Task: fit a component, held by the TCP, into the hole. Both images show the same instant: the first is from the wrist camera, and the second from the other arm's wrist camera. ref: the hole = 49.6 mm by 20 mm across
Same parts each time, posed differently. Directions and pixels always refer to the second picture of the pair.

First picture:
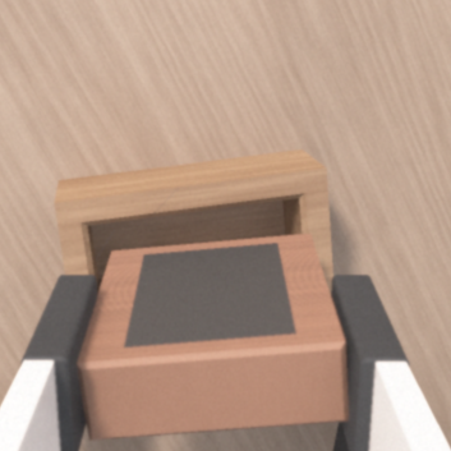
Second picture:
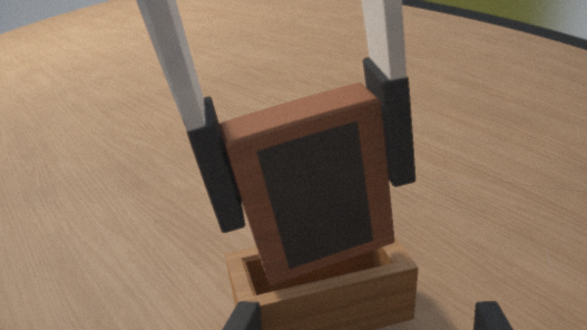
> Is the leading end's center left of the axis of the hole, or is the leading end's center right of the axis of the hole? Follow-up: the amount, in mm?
3.2 mm right

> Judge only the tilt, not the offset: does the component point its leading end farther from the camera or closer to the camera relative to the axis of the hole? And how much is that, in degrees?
5° farther

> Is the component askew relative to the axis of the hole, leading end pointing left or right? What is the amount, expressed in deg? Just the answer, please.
7° right

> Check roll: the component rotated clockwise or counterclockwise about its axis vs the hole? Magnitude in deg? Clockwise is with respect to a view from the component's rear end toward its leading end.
0°
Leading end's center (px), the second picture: [326, 252]

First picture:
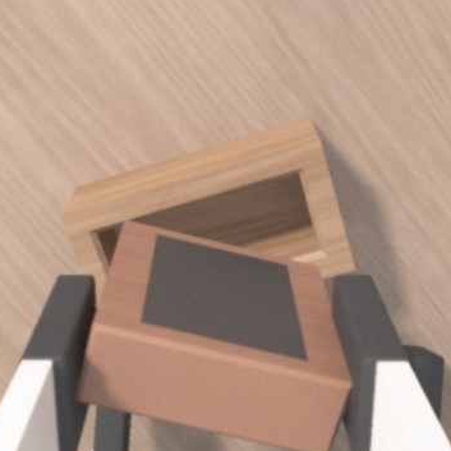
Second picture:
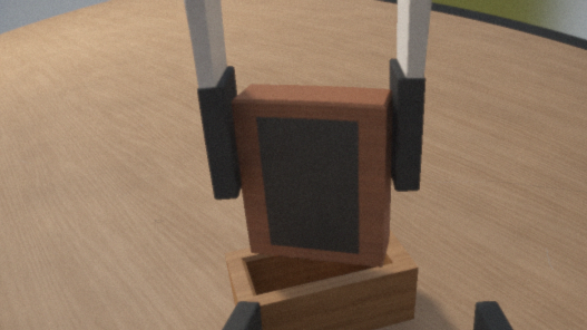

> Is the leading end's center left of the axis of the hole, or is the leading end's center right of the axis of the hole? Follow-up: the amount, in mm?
1.0 mm right

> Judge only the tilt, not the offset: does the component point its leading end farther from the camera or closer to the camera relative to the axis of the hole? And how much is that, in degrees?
0°

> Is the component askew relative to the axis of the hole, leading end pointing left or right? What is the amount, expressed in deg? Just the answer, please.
0°

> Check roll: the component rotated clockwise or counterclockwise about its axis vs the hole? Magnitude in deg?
31° clockwise
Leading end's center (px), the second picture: [320, 248]

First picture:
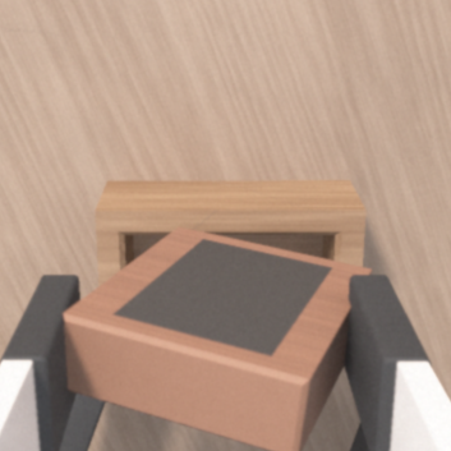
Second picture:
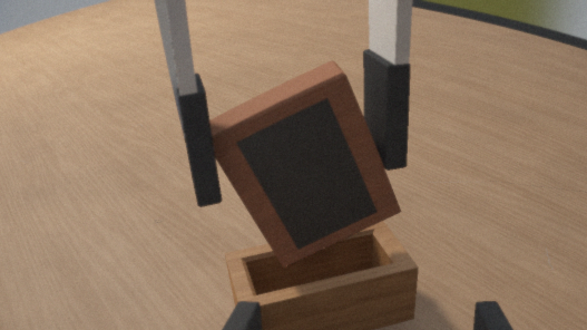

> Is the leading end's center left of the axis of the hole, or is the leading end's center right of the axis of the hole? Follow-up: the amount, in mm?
7.4 mm right

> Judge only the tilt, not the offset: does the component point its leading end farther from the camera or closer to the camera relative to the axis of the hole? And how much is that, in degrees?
5° farther

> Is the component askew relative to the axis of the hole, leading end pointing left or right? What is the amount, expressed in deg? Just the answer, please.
20° right

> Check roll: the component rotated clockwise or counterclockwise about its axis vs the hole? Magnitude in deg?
6° clockwise
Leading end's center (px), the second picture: [337, 229]
